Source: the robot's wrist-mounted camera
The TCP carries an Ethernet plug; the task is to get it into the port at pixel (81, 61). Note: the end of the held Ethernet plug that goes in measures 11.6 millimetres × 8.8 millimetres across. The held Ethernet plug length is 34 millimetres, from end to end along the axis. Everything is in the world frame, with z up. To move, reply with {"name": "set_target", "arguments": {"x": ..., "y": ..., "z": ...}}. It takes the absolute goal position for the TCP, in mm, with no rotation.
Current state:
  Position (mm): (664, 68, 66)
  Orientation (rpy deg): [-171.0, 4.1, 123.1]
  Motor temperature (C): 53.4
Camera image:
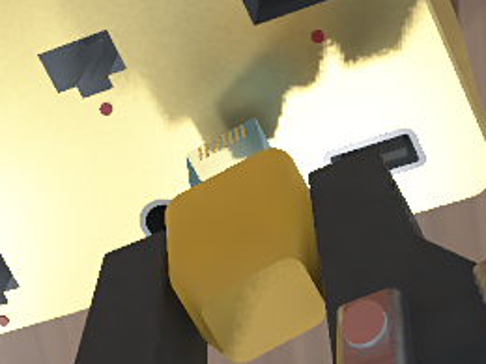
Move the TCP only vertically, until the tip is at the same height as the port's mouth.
{"name": "set_target", "arguments": {"x": 664, "y": 68, "z": 63}}
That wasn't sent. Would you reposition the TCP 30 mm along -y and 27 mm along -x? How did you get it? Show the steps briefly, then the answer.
Now at (664, 68, 66)
Move by (-27, -30, 0)
x: 664 - 27 = 637
y: 68 - 30 = 38
z: 66 + 0 = 66
Answer: {"name": "set_target", "arguments": {"x": 637, "y": 38, "z": 66}}
